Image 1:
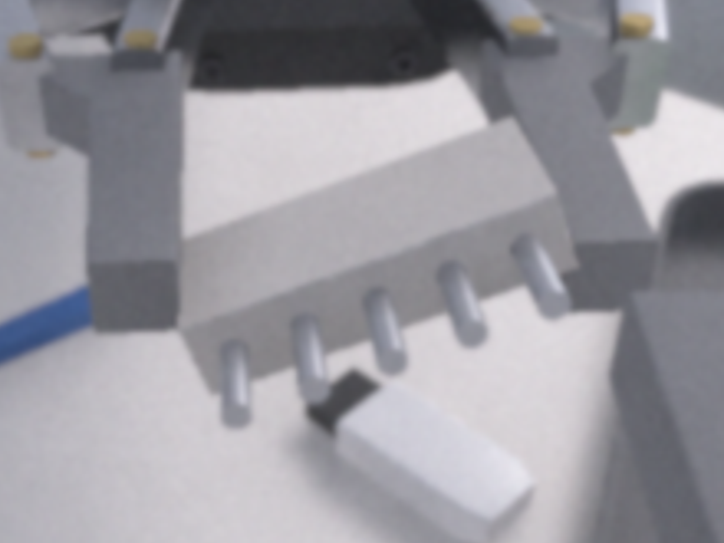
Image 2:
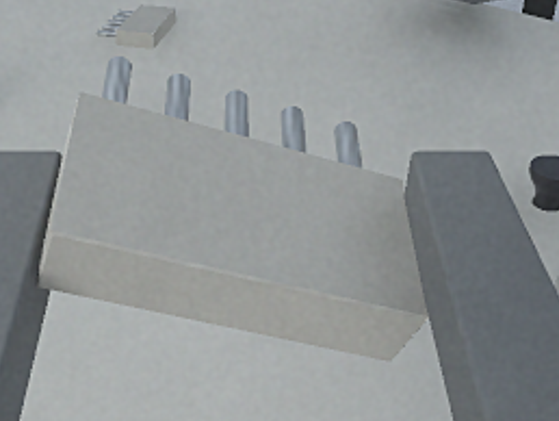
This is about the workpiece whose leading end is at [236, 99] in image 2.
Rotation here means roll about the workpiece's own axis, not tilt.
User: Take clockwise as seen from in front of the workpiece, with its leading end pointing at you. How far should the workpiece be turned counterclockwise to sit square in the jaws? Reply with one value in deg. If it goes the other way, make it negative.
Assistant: -20
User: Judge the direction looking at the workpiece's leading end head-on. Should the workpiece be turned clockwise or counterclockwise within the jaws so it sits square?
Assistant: Clockwise
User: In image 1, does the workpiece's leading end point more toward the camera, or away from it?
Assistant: Toward
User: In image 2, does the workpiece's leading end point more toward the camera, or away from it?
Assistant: Away
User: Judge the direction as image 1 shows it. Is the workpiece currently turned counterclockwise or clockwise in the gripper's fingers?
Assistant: Counterclockwise
